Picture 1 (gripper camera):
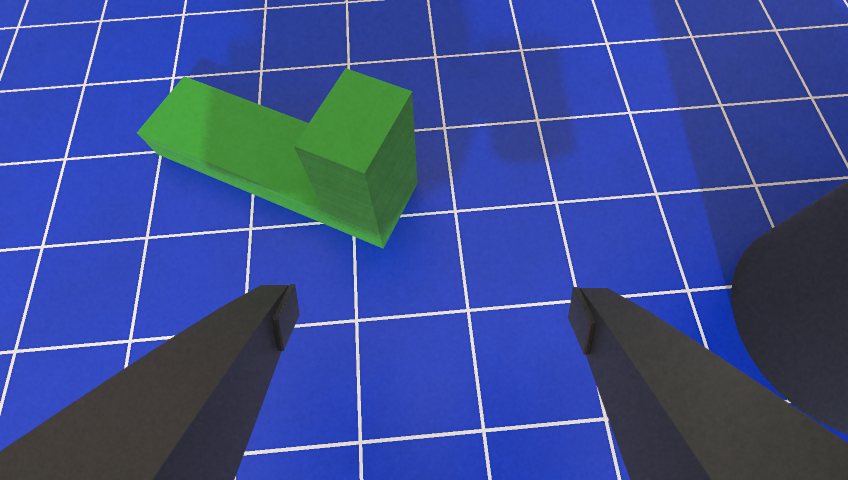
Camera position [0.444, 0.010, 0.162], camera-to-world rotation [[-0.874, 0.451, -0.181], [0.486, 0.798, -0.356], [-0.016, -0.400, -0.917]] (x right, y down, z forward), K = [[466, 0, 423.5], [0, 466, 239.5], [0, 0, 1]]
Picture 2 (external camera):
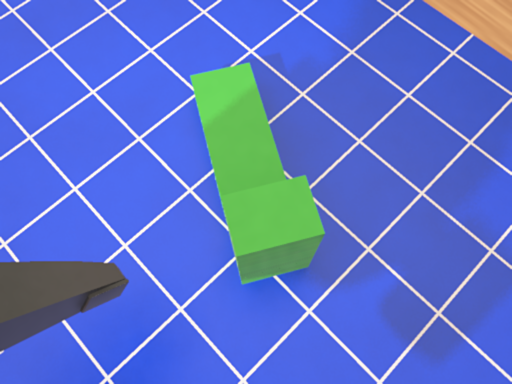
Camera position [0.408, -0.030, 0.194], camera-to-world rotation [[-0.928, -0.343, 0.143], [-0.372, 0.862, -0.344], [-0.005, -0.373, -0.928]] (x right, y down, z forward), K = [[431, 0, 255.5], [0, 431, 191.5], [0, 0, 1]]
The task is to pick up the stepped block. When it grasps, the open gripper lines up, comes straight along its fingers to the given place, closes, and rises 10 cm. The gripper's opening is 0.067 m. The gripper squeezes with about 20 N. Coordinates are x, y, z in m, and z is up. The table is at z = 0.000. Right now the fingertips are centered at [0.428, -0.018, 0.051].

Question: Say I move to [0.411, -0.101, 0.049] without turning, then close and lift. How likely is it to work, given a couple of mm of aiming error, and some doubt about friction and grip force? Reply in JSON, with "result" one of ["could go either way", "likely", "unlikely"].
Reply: {"result": "could go either way"}
